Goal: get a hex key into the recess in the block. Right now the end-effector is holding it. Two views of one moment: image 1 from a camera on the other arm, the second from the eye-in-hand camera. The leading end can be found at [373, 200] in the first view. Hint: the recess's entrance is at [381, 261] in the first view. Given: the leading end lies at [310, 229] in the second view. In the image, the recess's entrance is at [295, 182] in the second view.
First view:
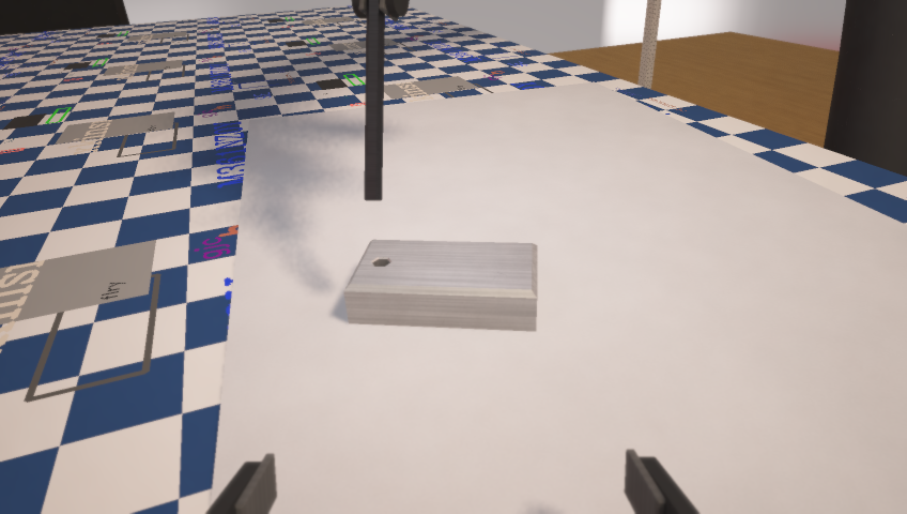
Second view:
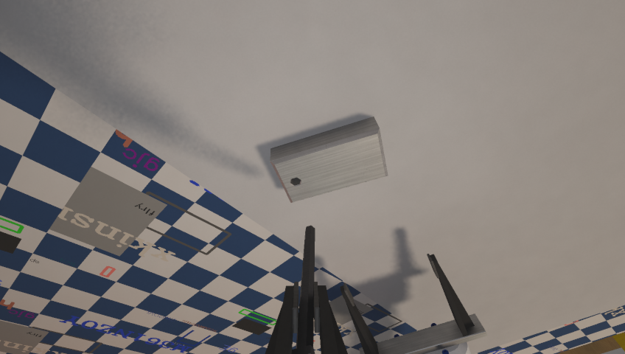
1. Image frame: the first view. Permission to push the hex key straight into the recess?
No. Tilt the hex key's rear end 7 degrees left and 21 degrees to the near side, pivoting on its leading end. Shift the hex key 12 mm to the far side. Then push it straight in.
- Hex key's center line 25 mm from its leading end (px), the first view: [374, 118]
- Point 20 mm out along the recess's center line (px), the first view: [375, 210]
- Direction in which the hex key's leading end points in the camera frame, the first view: [-0.03, 0.99, 0.12]
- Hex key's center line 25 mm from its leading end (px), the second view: [309, 253]
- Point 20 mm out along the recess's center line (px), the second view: [297, 205]
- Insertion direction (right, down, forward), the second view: [-0.07, -0.64, 0.76]
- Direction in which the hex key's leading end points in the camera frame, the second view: [0.03, -0.31, 0.95]
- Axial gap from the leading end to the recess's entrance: 29 mm
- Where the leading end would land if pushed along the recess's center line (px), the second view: [306, 194]
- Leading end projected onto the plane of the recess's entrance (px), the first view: [382, 279]
